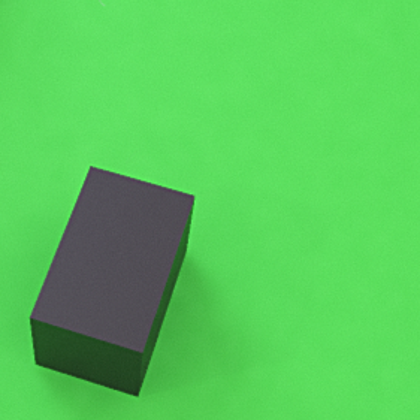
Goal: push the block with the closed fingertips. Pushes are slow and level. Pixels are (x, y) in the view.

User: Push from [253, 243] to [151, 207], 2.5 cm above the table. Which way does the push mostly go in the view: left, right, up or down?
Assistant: left

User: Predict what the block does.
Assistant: It slides, and turns counterclockwise by about 35° (seen from above).
